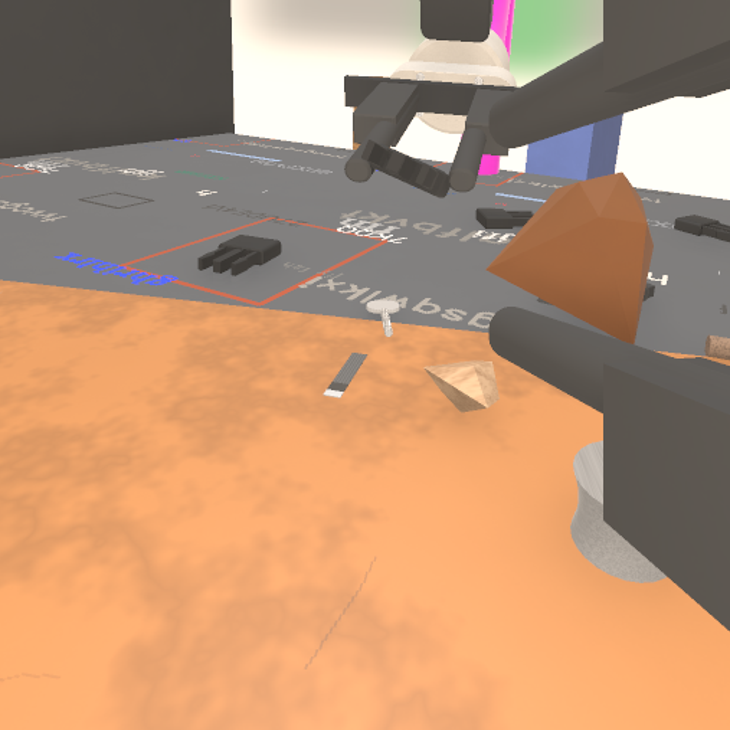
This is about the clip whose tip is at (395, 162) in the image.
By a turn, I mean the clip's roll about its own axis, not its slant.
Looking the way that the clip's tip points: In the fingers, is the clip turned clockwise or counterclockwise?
counterclockwise
